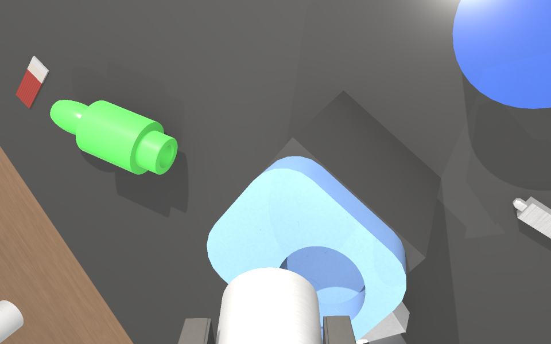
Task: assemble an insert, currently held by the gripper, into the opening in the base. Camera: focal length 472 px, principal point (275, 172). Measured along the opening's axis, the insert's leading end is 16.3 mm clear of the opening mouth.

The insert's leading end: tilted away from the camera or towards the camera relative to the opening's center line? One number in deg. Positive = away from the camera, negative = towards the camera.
-12
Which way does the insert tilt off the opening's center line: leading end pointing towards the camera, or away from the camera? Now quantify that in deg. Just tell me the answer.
12 deg towards
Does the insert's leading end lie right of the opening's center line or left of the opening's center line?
left
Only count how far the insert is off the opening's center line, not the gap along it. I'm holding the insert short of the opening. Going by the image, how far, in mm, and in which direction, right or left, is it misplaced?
11.1 mm, left
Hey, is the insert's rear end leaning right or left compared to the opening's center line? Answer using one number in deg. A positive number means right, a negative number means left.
18
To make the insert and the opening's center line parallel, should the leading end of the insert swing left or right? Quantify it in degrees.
18 deg right
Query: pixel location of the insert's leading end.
(270, 303)
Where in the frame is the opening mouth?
(319, 288)
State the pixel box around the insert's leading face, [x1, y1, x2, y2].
[222, 267, 318, 336]
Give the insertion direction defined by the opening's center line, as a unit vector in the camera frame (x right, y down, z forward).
[0.24, -0.23, 0.94]
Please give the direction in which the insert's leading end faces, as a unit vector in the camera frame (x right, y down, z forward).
[0.01, -0.51, 0.86]
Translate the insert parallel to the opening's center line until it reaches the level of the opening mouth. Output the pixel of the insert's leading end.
(283, 277)
